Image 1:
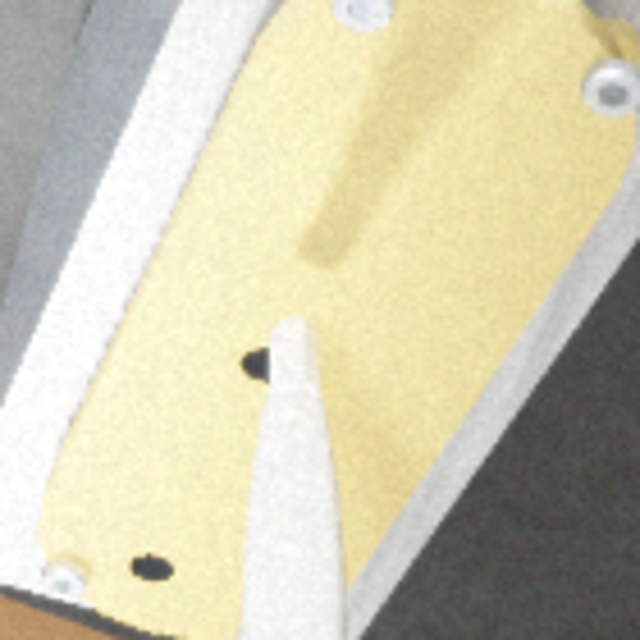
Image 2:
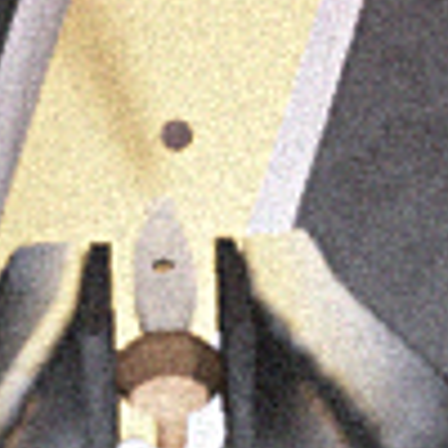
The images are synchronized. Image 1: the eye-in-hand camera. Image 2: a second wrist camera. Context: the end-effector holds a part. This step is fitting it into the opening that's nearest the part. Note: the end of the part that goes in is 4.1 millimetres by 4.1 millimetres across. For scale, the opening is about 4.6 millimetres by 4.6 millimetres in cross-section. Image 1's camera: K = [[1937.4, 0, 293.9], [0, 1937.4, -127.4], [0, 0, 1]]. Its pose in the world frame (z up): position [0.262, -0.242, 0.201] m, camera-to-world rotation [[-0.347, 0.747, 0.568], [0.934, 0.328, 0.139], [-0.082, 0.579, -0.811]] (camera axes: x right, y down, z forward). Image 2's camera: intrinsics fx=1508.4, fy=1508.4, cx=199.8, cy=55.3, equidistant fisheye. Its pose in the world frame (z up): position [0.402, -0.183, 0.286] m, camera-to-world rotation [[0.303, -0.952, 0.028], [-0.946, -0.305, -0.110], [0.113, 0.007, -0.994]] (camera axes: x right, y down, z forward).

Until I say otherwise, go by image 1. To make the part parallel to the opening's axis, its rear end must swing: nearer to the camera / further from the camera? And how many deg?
further, 10°
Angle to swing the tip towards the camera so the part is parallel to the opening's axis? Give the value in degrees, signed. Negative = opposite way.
10
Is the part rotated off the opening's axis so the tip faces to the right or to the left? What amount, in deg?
left, 4°
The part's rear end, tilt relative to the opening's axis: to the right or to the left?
right
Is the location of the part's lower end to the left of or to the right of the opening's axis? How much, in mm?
right, 2 mm
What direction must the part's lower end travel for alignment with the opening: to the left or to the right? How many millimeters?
left, 2 mm
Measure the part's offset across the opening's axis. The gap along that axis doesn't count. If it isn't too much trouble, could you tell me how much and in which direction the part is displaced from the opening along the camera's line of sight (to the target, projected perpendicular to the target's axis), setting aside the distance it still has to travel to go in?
10 mm toward the camera
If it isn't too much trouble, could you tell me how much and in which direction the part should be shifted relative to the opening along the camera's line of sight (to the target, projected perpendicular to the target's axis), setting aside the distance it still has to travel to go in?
10 mm away from the camera
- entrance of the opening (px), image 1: (265,365)
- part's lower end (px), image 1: (294,336)
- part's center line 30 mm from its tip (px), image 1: (294,609)
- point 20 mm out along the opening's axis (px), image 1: (242,556)
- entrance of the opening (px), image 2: (176,135)
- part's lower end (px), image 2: (160,210)
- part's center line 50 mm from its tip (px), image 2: (167,346)
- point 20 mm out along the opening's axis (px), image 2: (192,144)
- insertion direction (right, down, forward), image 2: [-0.11, -0.01, 0.99]
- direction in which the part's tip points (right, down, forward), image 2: [-0.04, -0.17, 0.98]
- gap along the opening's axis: 5 mm
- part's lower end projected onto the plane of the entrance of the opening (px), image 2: (157,206)
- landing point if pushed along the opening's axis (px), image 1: (298,295)
